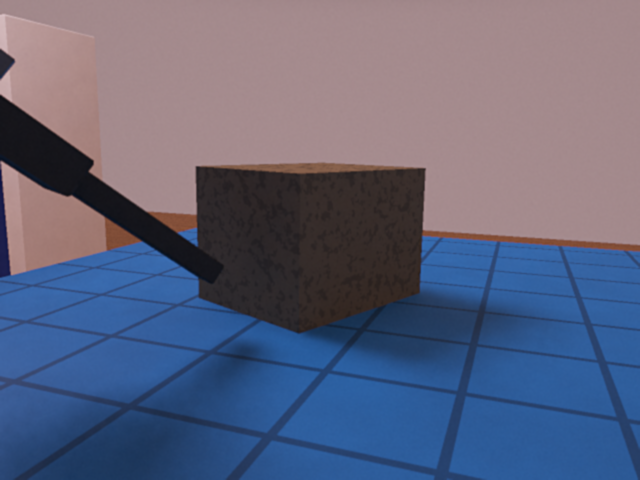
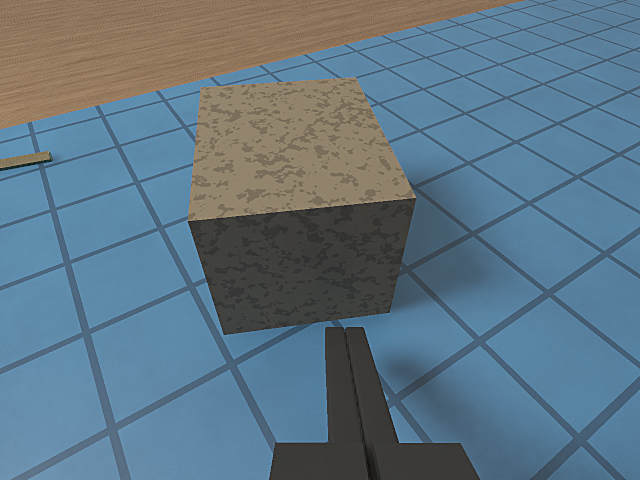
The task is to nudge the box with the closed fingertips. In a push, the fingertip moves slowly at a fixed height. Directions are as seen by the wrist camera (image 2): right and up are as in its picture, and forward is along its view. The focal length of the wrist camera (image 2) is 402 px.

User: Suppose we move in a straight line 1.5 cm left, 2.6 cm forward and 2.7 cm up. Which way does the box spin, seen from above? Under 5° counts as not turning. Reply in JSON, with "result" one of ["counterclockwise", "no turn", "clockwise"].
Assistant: {"result": "no turn"}
